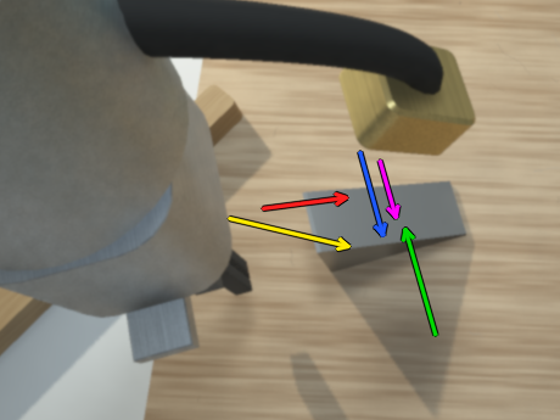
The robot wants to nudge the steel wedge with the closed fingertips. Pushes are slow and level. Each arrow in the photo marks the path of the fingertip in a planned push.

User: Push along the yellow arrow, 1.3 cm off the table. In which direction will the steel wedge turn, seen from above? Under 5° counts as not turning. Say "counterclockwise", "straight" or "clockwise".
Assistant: counterclockwise
